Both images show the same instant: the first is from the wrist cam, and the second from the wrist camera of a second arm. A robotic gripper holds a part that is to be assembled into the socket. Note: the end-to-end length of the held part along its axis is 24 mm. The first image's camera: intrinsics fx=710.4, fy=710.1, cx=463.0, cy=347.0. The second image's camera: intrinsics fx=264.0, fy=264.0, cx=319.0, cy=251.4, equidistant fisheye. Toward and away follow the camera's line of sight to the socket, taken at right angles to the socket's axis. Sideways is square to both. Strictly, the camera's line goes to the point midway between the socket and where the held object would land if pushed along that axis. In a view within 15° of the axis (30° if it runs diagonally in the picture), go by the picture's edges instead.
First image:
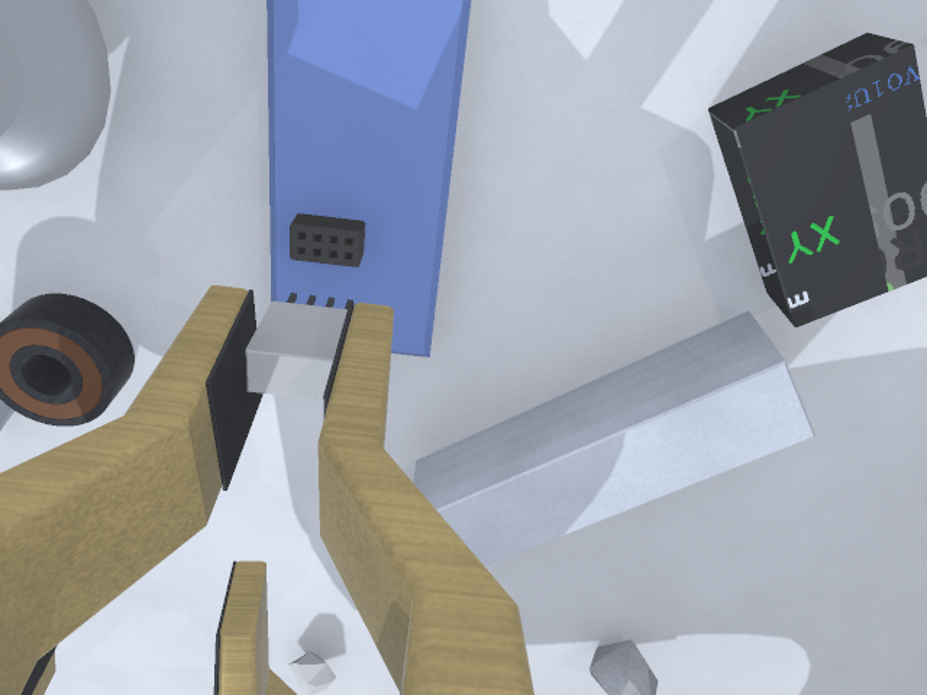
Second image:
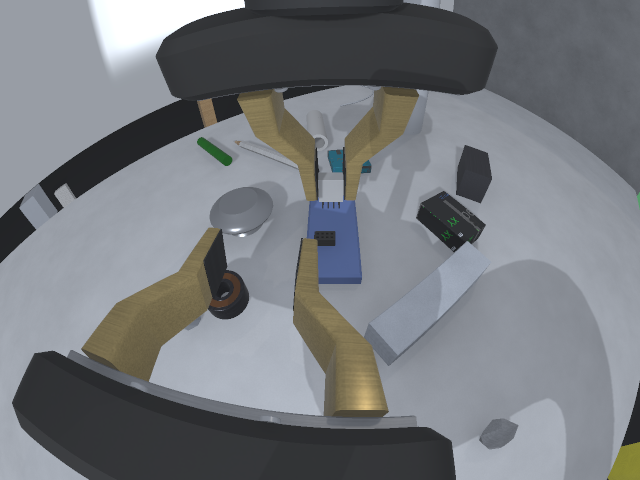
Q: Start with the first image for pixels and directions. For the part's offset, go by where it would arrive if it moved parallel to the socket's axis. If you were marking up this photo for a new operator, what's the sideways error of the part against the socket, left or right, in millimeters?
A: Right, 4.2 mm

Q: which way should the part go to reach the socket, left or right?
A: left

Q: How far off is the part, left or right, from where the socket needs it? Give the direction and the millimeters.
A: 4.2 mm right
